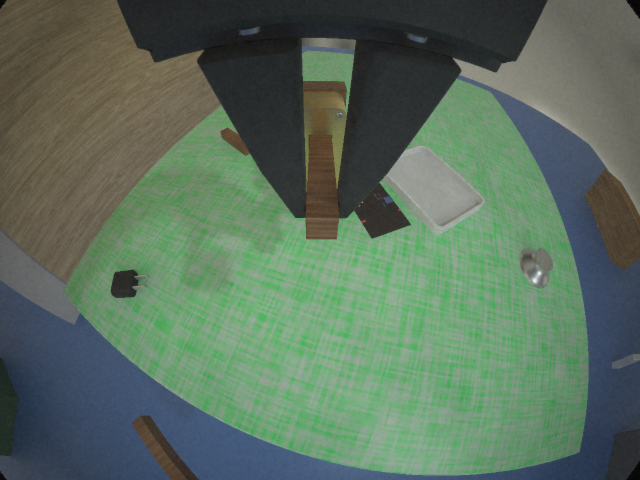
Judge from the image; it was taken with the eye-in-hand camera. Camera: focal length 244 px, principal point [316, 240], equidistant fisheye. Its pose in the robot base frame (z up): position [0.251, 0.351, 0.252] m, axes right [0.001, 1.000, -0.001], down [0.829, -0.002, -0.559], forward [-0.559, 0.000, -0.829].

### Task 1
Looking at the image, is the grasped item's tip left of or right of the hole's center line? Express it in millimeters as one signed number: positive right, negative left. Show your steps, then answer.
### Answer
Leading end at [320, 143], hole at [320, 144]
Gap along the axis ≈ 4.1 mm
Pushed straight in, it lands at [320, 140]
Its miss has a component of 0.2 px right
Scale that way ≈ 1.36 px/mm
Offset = 0.2 / 1.36 = 0.1 mm
Final answer: 0.1

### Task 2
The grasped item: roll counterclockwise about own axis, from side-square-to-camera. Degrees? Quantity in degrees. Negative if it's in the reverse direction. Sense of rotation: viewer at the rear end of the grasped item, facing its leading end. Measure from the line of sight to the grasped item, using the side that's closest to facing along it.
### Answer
-2

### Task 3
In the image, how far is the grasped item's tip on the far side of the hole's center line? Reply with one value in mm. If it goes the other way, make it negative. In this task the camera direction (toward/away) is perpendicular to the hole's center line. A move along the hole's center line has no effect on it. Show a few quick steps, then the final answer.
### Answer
Leading end at [320, 143], hole at [320, 144]
Gap along the axis ≈ 4.1 mm
Pushed straight in, it lands at [320, 140]
Its miss has a component of 4.2 px toward the camera
Scale that way ≈ 1.11 px/mm
Offset = 4.2 / 1.11 = 3.8 mm
Final answer: -3.8

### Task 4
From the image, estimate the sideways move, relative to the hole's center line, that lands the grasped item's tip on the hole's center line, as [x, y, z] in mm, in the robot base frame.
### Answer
[0.0, 0.0, -3.8]

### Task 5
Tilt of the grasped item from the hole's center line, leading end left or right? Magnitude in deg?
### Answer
0°

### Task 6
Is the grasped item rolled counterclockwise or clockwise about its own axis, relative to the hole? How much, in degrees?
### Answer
clockwise, 1°

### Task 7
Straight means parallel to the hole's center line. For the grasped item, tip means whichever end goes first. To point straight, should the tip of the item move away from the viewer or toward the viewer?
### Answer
toward

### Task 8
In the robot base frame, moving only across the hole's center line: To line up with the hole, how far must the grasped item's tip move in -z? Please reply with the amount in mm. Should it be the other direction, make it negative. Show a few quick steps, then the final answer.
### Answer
Move right ≈ -0.2 mm, along [0.00, 1.00, 0.03]
Move away from the camera ≈ 3.7 mm, along [0.00, 0.03, -1.00]
z: -0.2 × 0.03 + 3.7 × -1.0 = -3.7 mm
Final answer: 3.7

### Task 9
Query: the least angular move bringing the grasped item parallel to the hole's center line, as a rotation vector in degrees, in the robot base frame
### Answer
[0, 5, 0]

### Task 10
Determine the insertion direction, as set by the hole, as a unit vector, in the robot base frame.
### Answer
[-1.00, 0.00, 0.00]

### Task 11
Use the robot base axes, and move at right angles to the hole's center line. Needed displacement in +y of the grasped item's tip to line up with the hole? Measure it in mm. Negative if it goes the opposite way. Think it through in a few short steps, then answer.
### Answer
Move right ≈ -0.2 mm, along [0.00, 1.00, 0.03]
Move away from the camera ≈ 3.7 mm, along [0.00, 0.03, -1.00]
y: -0.2 × 1.0 + 3.7 × 0.03 = -0.1 mm
Final answer: -0.1

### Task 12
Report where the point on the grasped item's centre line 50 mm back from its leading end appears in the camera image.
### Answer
[321, 186]

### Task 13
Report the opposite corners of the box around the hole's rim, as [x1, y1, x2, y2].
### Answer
[308, 135, 332, 154]

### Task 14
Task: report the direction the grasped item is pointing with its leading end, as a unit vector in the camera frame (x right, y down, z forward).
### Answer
[0.00, -0.78, 0.62]

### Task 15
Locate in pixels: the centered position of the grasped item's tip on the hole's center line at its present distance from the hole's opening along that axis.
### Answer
[320, 147]
